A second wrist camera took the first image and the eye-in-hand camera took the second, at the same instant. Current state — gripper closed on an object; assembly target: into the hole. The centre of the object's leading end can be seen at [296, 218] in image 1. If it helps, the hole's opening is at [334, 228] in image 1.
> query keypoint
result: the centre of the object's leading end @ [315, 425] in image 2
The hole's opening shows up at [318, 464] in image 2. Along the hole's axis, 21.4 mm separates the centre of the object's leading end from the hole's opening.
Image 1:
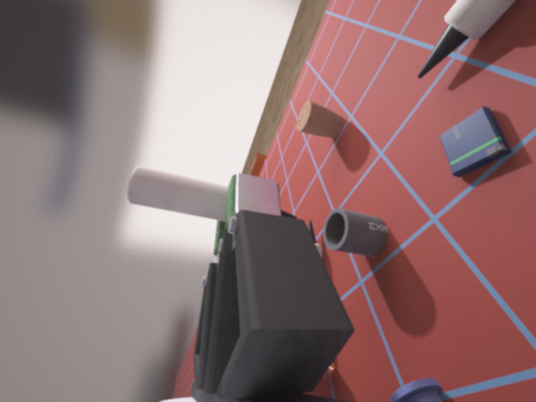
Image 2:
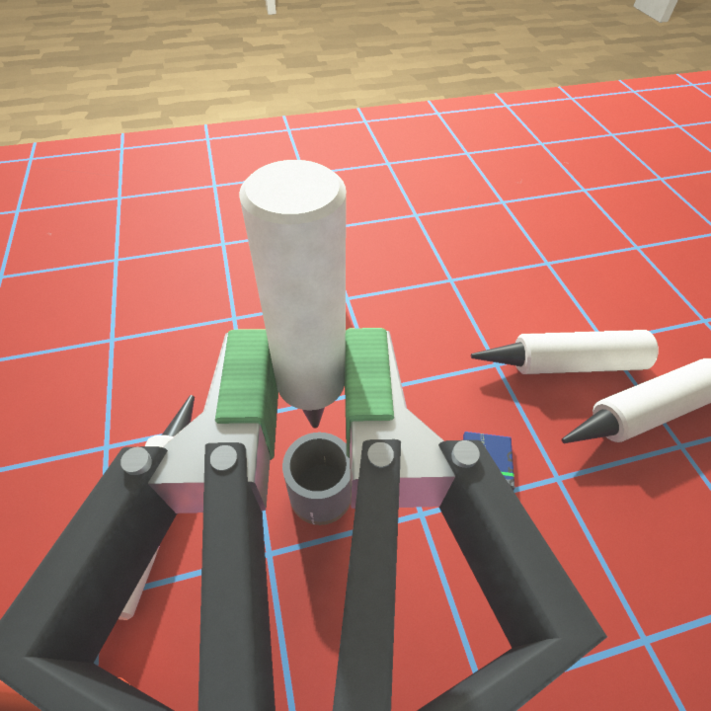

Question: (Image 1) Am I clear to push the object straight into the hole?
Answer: Yes. It's lined up and straight, so guide it straight in.
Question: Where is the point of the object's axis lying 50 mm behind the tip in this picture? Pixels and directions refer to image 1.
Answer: [189, 195]
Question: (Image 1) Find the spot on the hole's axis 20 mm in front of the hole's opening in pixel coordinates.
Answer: [298, 221]
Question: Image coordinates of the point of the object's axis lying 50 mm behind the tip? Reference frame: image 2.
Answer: [302, 290]
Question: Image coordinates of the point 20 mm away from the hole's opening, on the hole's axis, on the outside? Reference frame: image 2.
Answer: [315, 432]
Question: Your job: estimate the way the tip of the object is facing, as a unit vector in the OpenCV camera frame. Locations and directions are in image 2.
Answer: [-0.02, 0.61, 0.79]
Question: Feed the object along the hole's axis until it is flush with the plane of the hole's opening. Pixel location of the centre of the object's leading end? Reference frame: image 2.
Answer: [318, 459]
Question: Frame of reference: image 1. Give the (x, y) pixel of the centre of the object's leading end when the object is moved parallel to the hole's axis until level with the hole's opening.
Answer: [334, 226]
